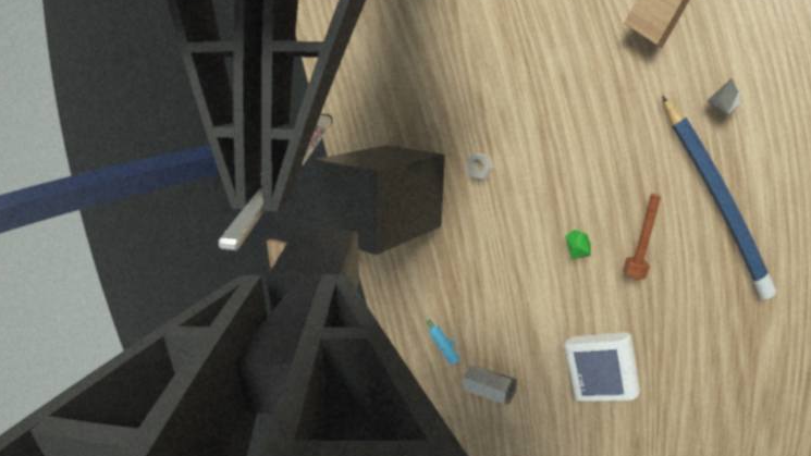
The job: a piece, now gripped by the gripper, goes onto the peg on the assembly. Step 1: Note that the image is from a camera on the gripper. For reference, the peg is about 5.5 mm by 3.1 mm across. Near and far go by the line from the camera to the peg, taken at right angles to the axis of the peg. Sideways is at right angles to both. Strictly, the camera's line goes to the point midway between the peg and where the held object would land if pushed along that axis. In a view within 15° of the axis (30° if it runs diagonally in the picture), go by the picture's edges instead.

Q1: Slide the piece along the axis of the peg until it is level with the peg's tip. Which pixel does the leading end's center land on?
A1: (326, 254)

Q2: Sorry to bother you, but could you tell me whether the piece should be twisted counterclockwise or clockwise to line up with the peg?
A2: Clockwise

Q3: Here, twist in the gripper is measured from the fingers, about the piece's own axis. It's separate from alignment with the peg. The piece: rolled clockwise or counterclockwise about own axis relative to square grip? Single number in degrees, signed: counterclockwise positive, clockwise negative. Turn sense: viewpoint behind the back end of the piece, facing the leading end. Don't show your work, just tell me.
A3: 0

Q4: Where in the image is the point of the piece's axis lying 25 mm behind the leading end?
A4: (306, 306)

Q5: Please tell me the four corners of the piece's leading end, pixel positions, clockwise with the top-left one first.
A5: (292, 230), (357, 230), (359, 280), (297, 280)

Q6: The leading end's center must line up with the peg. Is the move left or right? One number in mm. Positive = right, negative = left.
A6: -23.8

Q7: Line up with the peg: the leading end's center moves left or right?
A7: left

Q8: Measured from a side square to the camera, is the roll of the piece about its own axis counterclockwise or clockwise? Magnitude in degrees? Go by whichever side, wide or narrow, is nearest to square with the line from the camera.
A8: 24° counterclockwise

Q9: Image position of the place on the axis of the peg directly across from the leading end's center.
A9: (226, 247)

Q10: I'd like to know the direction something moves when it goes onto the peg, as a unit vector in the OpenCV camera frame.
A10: [0.08, -0.46, 0.88]

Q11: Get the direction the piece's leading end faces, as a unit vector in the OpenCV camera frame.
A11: [0.09, -0.42, 0.90]

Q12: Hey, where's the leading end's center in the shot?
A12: (326, 255)

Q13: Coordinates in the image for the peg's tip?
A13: (227, 245)

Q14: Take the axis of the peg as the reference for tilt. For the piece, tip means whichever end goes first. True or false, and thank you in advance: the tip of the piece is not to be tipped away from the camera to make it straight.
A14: True

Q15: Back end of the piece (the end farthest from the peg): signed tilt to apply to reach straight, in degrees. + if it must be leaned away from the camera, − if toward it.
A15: 2°

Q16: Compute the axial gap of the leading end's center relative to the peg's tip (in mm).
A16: 0.7

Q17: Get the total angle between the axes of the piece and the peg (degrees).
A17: 3
